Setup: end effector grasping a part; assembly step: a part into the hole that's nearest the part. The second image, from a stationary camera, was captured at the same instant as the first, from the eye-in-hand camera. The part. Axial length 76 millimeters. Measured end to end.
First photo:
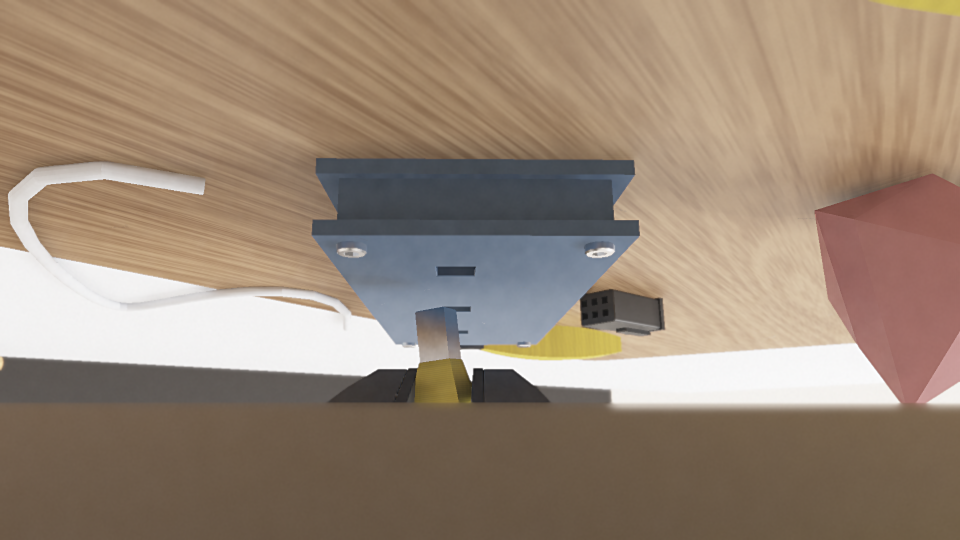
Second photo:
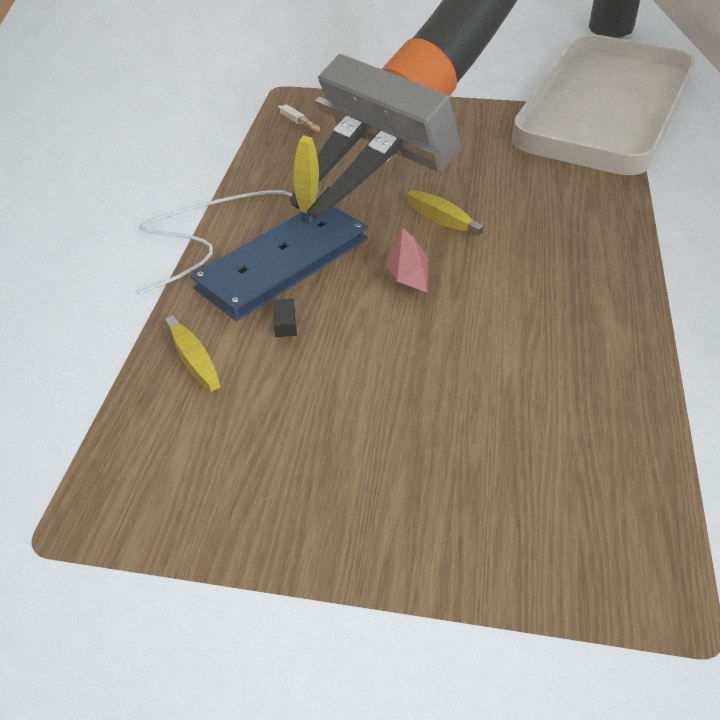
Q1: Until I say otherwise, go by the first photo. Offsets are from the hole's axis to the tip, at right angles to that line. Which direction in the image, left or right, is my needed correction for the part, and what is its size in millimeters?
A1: Right, 4.0 mm
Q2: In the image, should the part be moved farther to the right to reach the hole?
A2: Yes
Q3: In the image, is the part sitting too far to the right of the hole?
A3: No
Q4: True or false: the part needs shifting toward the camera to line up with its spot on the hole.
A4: True
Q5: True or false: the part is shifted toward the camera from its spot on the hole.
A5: False
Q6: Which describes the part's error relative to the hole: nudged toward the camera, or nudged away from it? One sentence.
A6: It's nudged away from the camera.
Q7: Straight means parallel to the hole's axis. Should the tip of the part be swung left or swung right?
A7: It should be swung right.
